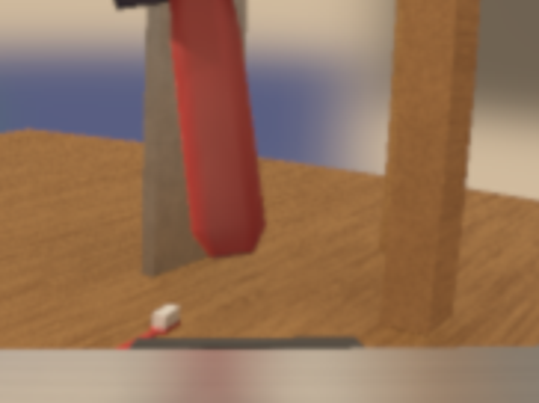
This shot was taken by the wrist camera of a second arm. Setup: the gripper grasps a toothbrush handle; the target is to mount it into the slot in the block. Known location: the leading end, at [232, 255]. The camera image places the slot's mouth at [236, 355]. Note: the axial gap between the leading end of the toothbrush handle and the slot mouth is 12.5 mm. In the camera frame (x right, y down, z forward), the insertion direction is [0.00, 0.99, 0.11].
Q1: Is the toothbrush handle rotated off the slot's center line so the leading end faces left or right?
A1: Right
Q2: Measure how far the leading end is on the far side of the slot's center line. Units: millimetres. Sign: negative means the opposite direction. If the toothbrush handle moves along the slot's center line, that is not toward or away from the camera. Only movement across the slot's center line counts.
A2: 17.0
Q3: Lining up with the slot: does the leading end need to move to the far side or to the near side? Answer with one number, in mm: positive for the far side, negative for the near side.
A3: -17.0
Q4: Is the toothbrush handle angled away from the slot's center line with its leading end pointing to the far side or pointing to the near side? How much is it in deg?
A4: Near side, 12°
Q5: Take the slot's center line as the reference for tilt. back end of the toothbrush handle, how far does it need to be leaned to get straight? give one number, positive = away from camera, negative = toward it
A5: -12°
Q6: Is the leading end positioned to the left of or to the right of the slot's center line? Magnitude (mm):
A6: Left, 0.6 mm
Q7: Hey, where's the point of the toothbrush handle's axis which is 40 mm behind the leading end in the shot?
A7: [203, 16]
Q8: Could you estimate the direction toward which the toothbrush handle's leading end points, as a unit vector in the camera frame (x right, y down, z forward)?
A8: [0.11, 0.99, -0.10]
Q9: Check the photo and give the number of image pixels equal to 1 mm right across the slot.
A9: 7.2
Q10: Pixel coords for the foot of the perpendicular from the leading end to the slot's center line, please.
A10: [236, 265]
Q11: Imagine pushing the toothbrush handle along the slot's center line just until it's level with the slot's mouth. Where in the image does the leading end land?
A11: [232, 334]
